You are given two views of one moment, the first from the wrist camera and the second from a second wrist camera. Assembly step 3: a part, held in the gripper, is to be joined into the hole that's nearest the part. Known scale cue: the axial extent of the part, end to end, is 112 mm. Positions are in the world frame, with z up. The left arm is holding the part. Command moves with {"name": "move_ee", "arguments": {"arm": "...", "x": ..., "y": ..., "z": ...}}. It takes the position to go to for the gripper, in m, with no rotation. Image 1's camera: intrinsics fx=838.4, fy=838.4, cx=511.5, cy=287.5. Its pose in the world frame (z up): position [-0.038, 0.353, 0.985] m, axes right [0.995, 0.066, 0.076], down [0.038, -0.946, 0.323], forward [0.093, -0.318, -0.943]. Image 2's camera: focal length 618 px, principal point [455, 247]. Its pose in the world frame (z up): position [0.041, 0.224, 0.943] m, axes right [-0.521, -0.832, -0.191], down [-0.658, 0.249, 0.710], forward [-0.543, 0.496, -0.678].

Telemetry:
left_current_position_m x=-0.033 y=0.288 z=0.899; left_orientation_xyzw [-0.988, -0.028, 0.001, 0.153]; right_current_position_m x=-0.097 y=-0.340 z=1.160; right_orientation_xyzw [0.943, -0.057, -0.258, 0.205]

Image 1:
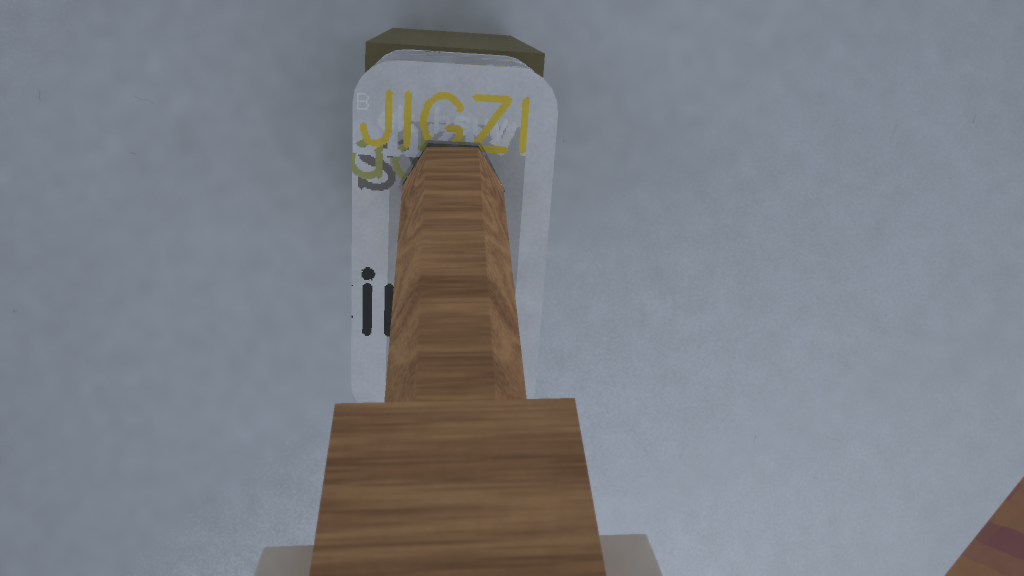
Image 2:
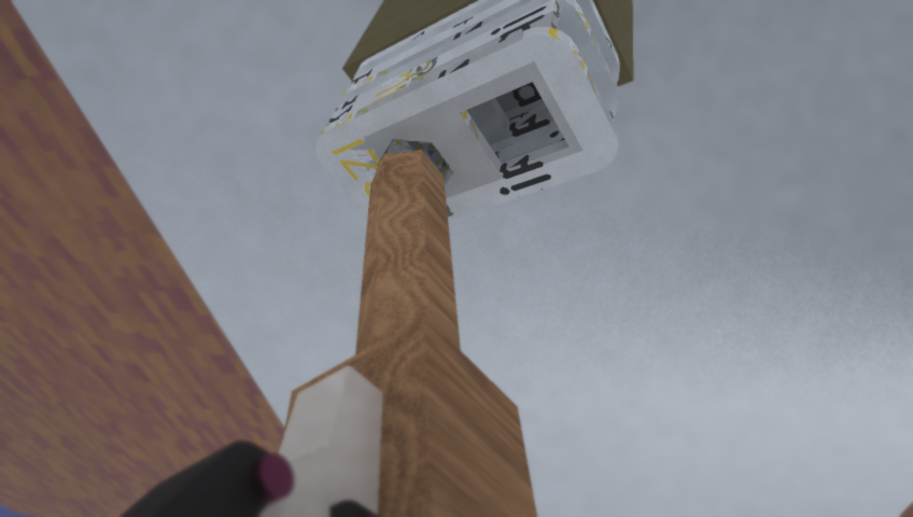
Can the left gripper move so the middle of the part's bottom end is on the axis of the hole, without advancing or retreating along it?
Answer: {"name": "move_ee", "arguments": {"arm": "left", "x": -0.033, "y": 0.287, "z": 0.899}}
